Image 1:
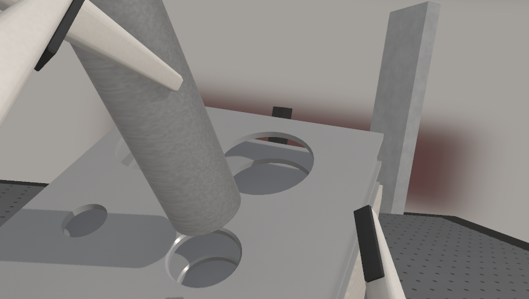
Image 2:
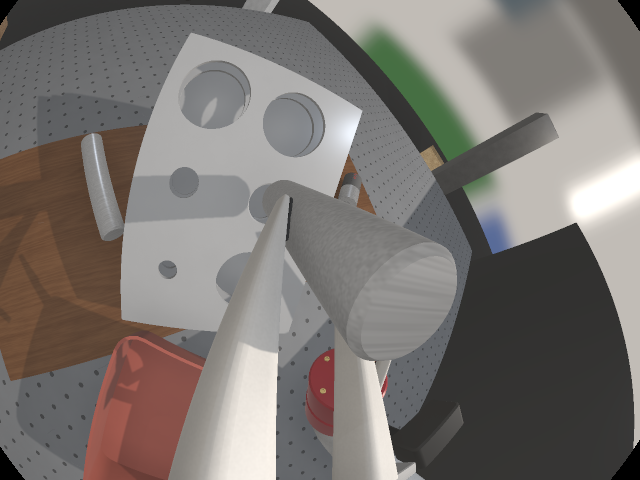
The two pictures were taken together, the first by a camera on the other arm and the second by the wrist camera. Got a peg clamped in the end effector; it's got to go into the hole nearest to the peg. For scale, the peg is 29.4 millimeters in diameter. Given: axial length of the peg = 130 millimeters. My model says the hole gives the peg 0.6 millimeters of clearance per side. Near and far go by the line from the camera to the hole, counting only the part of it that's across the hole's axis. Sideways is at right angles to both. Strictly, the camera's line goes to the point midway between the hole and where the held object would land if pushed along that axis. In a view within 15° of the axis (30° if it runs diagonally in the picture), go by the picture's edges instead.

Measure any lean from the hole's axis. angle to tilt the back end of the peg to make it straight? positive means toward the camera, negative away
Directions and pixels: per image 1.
+3.2°
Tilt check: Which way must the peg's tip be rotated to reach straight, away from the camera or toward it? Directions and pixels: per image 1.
The tip must be rotated 3.2° away from the camera.
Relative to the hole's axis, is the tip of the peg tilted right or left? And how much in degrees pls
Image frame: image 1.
8.6° right
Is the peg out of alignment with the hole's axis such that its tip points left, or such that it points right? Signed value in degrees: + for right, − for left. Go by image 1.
8.6
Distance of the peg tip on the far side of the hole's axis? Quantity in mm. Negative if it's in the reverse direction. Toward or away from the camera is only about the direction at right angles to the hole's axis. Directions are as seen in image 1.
3.8
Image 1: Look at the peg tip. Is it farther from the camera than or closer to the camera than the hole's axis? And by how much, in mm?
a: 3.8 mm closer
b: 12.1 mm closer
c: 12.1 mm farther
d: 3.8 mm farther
d
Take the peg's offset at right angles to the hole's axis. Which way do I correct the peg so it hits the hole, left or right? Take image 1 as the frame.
left
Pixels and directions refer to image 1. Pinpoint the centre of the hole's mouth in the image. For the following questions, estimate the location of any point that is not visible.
[203, 255]
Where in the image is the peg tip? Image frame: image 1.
[207, 210]
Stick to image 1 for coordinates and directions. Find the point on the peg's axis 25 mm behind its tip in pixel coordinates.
[185, 164]
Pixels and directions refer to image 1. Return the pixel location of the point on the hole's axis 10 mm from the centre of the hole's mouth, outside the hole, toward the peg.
[199, 239]
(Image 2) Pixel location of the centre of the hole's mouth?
[268, 204]
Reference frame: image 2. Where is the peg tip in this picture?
[283, 200]
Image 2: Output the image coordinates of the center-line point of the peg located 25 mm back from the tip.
[291, 208]
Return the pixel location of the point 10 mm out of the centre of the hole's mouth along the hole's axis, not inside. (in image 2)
[272, 206]
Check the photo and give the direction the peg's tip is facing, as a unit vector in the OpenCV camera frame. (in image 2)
[-0.33, -0.30, 0.89]
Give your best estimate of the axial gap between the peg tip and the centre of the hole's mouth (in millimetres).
20.4
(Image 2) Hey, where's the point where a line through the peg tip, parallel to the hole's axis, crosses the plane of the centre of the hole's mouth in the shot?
[273, 196]
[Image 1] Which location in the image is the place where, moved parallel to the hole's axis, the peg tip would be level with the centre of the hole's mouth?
[215, 244]
